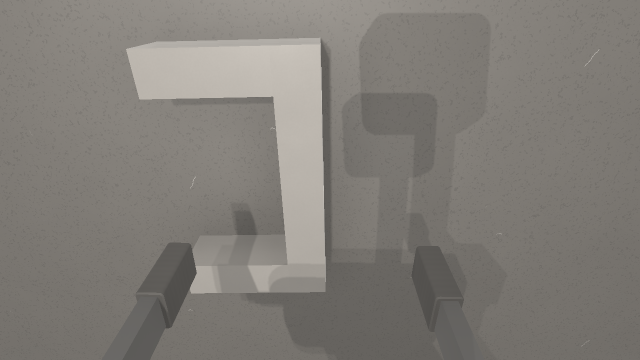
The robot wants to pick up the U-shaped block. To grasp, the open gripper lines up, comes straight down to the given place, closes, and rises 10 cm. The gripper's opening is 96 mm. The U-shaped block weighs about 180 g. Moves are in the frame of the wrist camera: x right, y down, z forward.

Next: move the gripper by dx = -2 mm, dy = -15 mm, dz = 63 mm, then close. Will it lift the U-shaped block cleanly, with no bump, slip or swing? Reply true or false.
true

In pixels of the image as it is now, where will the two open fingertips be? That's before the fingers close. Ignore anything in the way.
(228, 211) and (382, 213)
